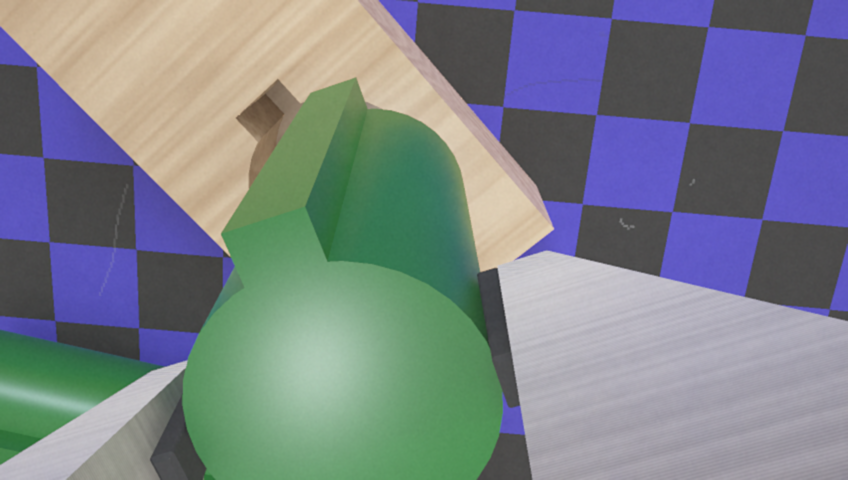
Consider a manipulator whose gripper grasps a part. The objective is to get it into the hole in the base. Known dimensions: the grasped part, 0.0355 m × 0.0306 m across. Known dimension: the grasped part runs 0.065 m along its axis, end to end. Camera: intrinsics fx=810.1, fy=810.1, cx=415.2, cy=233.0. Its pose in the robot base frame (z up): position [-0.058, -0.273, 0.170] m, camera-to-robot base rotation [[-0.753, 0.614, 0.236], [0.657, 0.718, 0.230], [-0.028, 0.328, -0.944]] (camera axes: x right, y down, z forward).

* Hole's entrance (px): [338, 187]
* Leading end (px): [375, 197]
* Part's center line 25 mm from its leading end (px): [366, 252]
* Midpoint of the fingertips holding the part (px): [353, 332]
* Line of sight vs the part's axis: 18°
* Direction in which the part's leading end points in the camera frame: [0.00, -0.35, 0.94]
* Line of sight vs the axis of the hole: 17°
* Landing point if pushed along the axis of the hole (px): [379, 180]
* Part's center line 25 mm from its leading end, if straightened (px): [361, 247]
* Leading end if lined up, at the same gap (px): [331, 204]

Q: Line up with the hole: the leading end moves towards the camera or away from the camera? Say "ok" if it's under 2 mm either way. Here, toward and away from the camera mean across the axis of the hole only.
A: Away

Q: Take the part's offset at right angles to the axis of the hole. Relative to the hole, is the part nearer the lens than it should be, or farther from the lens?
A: Nearer

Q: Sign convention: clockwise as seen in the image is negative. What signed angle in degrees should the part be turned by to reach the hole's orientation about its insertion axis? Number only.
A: 23

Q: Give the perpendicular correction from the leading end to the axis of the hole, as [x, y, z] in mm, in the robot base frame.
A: [6.5, -3.9, 0.0]

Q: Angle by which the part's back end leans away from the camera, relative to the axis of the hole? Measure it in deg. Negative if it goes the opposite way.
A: 1

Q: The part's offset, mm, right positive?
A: 7 mm

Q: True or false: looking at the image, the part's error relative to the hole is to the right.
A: True

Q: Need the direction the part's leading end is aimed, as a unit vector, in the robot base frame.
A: [0.00, -0.04, -1.00]

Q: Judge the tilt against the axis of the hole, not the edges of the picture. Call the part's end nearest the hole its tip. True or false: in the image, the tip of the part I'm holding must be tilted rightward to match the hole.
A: True

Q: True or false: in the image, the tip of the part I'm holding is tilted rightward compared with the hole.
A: False
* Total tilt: 2°
